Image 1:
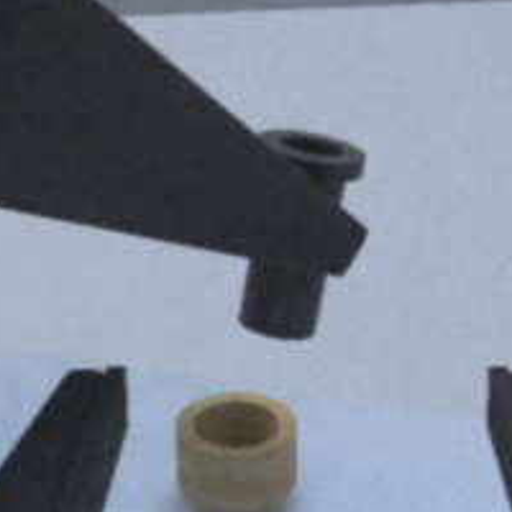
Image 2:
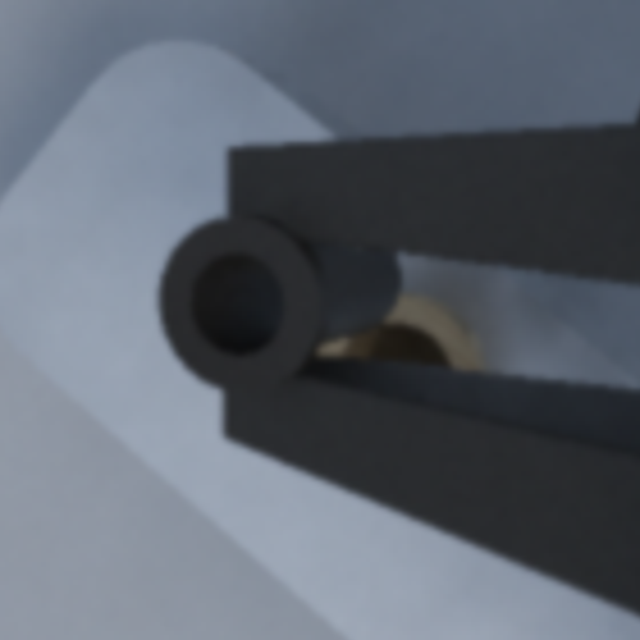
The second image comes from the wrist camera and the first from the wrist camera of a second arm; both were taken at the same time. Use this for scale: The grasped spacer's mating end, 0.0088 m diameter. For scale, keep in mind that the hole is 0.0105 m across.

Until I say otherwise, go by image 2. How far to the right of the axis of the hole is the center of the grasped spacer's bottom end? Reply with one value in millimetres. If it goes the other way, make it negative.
-1.3
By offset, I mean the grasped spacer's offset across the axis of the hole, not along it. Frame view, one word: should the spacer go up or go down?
down
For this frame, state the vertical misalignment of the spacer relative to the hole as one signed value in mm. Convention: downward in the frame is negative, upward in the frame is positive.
+9.5 mm
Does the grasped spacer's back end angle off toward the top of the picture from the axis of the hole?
No
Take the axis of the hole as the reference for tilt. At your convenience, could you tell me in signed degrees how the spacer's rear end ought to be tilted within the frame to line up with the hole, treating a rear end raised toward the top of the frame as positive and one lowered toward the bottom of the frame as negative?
+4°
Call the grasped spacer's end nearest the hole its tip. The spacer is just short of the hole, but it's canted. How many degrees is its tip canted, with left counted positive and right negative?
-13°
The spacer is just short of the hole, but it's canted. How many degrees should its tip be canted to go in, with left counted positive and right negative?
+13°
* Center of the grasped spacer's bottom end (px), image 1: [276, 324]
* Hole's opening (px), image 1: [236, 423]
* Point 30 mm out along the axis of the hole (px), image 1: [232, 195]
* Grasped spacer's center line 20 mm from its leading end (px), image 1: [310, 151]
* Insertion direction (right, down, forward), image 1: [-0.01, 0.86, 0.52]
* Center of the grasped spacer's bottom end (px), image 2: [348, 277]
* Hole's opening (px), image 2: [393, 383]
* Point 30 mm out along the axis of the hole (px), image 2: [342, 418]
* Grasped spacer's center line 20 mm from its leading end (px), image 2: [240, 303]
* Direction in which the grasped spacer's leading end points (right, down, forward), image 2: [0.41, 0.00, 0.91]
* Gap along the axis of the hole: 18.1 mm
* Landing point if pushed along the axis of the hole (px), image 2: [378, 271]
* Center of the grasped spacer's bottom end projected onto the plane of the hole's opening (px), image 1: [276, 461]
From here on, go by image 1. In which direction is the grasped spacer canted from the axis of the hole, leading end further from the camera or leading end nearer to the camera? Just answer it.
Nearer
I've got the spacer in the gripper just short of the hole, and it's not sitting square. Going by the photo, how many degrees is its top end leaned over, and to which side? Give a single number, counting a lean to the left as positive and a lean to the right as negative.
-11°
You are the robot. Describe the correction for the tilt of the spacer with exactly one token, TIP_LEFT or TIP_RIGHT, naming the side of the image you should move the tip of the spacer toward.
TIP_RIGHT
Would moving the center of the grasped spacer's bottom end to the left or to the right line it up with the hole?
Left
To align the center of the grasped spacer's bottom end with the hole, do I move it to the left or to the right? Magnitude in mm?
Left, 4.8 mm
